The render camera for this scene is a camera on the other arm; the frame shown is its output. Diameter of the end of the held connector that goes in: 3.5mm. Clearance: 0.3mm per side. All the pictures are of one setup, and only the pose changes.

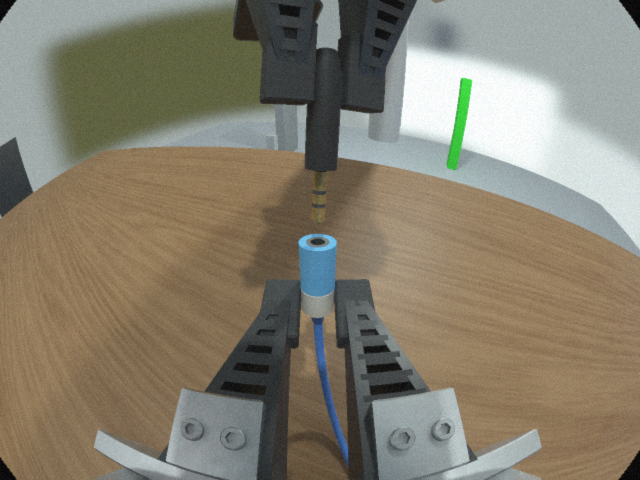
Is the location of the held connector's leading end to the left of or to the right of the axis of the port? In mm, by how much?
0 mm

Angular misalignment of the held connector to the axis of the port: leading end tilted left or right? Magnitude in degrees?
Left, 3°

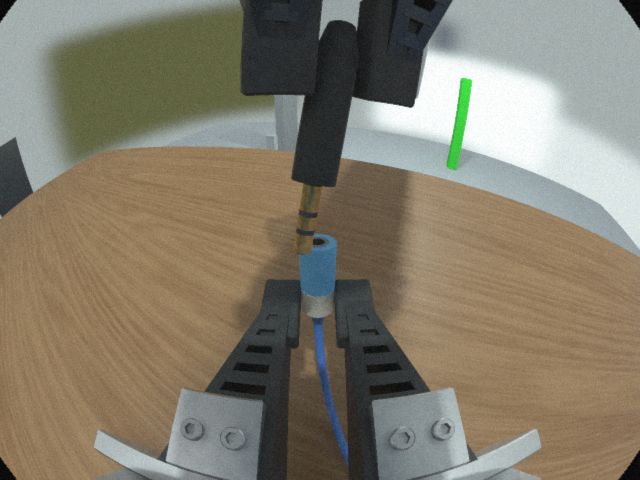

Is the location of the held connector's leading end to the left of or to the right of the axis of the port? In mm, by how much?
Left, 4 mm

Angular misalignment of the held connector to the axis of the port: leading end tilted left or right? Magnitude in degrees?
Left, 10°

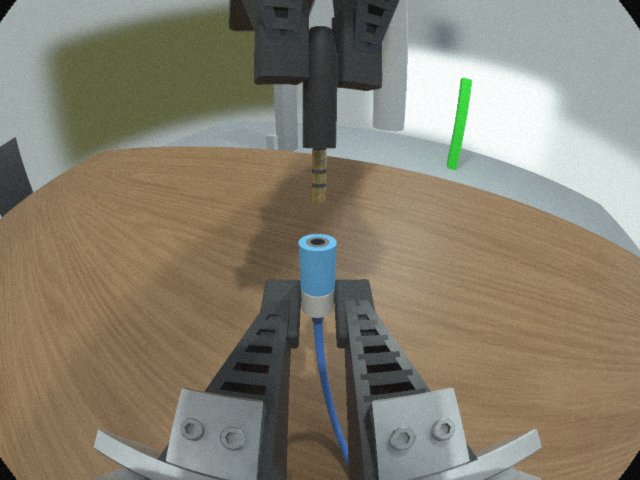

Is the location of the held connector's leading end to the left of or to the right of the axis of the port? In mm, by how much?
0 mm

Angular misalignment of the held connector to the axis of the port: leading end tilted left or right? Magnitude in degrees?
Left, 1°

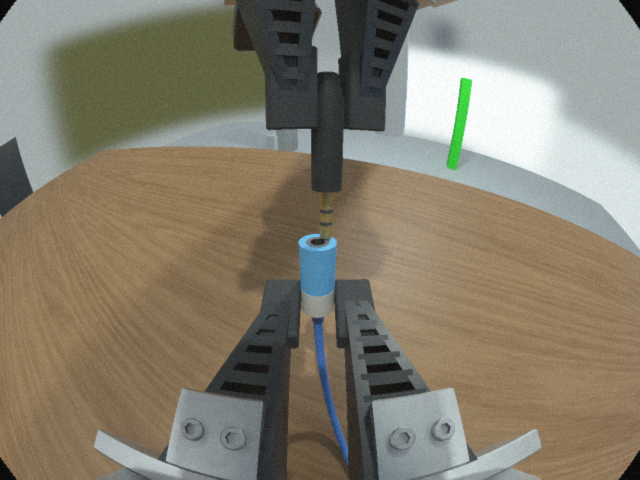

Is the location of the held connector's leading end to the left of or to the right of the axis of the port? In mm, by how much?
Right, 2 mm

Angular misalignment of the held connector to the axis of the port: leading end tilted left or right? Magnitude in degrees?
0°

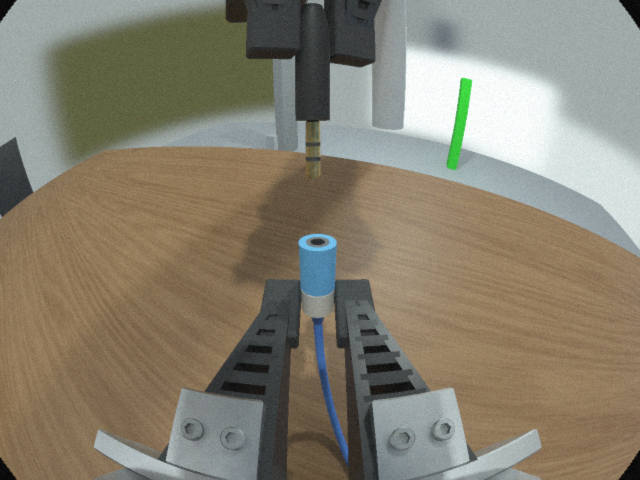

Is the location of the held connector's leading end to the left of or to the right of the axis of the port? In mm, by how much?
Left, 1 mm

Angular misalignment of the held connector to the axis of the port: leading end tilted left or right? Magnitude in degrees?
0°

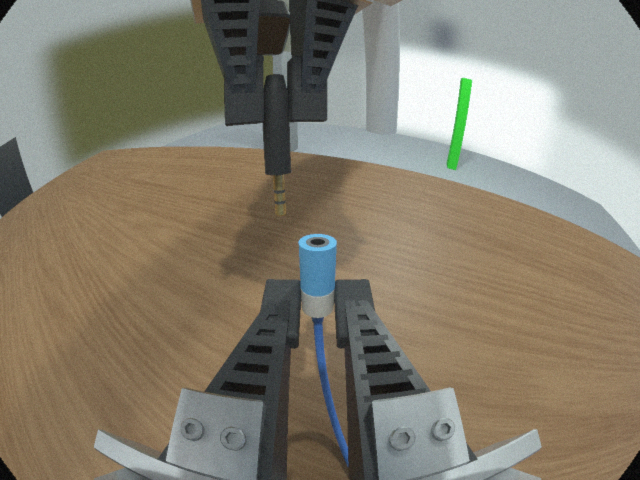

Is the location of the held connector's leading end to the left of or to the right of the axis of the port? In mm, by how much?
Left, 11 mm

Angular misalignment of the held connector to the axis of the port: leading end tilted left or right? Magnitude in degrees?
Right, 1°

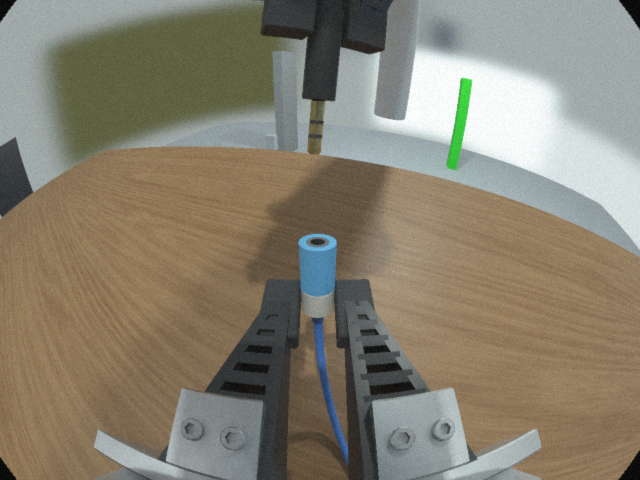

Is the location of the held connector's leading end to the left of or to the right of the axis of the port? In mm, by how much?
Left, 1 mm

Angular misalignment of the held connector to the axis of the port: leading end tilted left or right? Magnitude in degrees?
Left, 5°

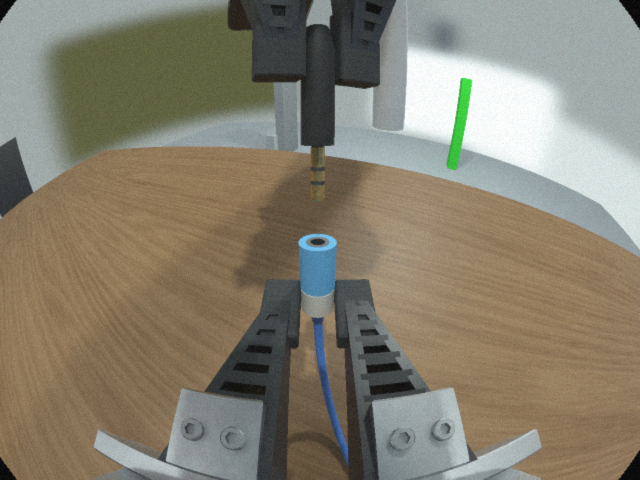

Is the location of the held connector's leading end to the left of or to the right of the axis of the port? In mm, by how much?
0 mm

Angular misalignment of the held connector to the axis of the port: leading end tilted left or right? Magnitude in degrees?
0°
